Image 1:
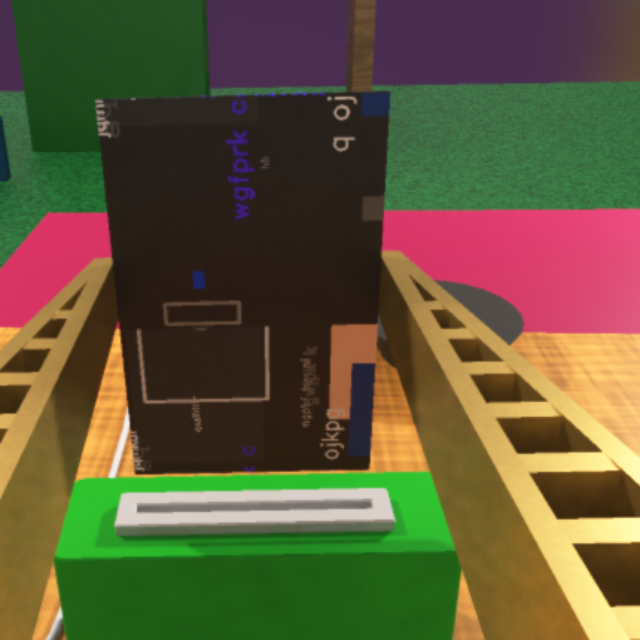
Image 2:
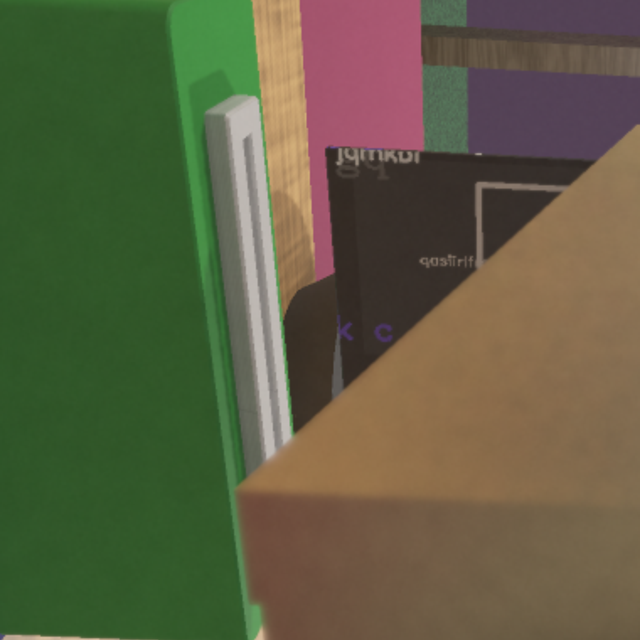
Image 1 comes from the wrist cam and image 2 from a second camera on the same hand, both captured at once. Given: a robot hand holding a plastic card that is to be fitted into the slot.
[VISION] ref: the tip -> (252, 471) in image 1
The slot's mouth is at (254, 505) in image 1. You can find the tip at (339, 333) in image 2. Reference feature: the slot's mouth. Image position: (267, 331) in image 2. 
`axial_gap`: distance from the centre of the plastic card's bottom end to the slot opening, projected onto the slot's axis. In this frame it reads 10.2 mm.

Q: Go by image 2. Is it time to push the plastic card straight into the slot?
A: Yes. It's lined up and straight, so slide it straight in.
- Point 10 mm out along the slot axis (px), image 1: (253, 471)
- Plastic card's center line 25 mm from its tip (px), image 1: (249, 379)
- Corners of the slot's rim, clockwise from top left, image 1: (137, 504), (371, 499), (372, 507), (135, 511)
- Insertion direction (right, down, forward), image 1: [0.03, 0.91, 0.40]
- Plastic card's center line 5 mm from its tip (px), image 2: (374, 335)
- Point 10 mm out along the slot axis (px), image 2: (338, 334)
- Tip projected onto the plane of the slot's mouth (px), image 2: (266, 330)
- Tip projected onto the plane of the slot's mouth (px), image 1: (252, 506)
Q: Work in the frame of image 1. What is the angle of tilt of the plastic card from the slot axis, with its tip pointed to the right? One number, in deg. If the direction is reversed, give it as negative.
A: 0
